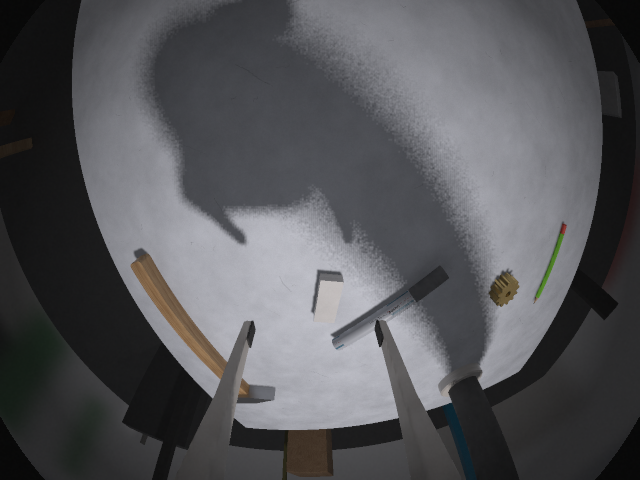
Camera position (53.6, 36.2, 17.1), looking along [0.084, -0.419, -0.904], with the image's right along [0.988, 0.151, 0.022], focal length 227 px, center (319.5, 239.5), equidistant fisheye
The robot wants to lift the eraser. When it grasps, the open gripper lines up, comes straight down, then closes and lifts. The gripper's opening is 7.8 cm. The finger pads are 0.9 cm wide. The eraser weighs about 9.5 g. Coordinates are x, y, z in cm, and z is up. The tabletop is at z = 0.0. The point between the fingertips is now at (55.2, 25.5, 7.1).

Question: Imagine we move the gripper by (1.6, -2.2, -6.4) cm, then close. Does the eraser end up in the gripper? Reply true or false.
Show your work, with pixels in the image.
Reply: Open fingertips: (286, 293) and (369, 292)
Their height above the table: 0.7 cm
Way in: clear.
The fingers overlap it by 0.4 cm from their tips.
Width at the pads: 2.1 cm
Once gripped, the pads press on it about 5° from head-on.
Weight: about 9.5 g
Center of mass: (327, 299), 0.8 cm horizontally from the middle of where it's gripped
The pads can hold that.
Answer: true
